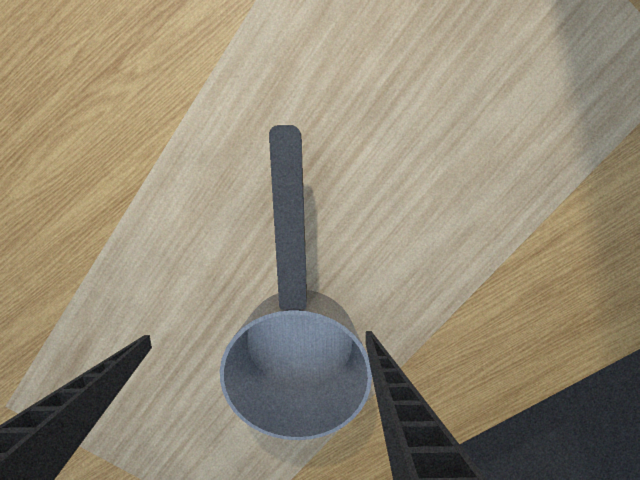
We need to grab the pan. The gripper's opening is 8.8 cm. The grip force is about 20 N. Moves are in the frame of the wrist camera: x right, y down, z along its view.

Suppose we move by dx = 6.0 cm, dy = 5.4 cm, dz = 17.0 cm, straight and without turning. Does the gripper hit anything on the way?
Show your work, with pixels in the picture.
Path of the gripper's tip: (257, 339) to (356, 340)
Height above the table: 17.0 cm to 2.0 cm
Nothing is in the way.
Answer: No

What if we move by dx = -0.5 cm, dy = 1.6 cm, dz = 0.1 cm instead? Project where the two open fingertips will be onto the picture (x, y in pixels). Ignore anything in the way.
(141, 380) and (353, 376)

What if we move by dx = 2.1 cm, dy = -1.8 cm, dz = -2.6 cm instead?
(172, 310) and (443, 305)
